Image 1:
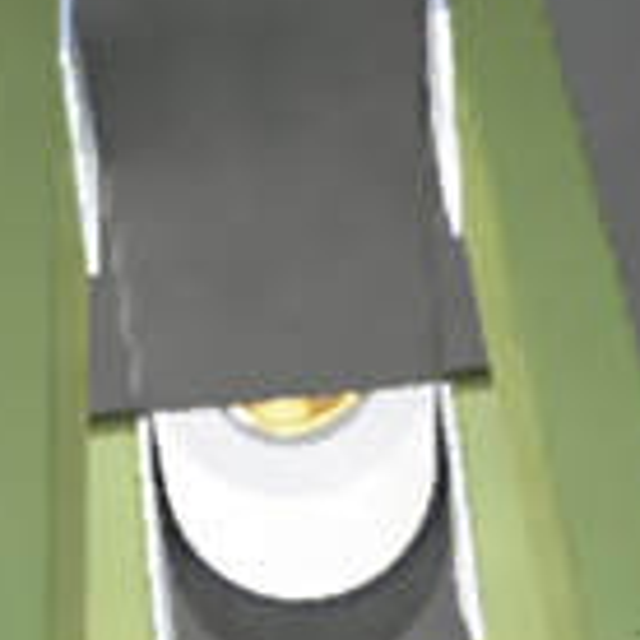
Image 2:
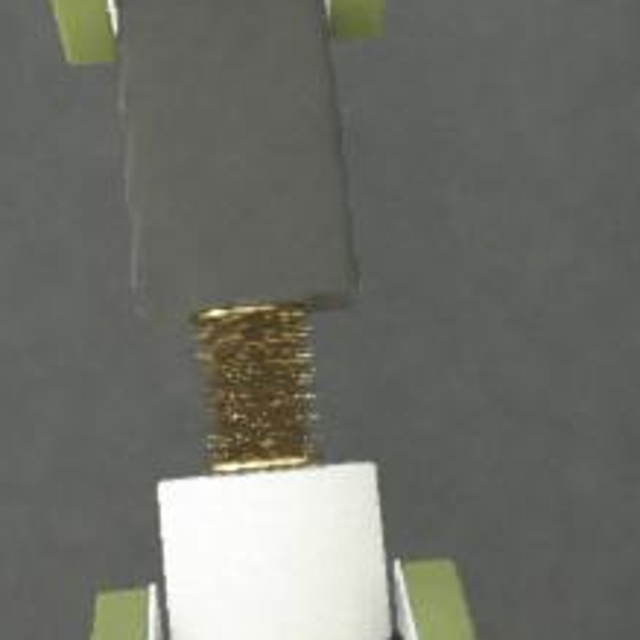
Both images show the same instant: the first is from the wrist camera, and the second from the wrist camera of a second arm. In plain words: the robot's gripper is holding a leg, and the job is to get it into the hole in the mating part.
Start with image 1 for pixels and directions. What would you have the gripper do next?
It's lined up and straight, so push it straight in.
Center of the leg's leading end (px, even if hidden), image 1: [288, 355]
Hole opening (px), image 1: [290, 358]
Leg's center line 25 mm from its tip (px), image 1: [274, 224]
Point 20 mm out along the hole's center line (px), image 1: [280, 255]
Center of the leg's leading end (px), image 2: [264, 468]
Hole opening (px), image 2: [266, 472]
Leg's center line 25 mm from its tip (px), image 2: [246, 272]
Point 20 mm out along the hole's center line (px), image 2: [252, 314]
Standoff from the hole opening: 0.5 mm
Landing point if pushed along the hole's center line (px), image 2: [265, 472]
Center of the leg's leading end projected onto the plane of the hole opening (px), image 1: [288, 357]
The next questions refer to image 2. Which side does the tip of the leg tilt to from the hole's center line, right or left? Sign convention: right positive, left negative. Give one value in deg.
0
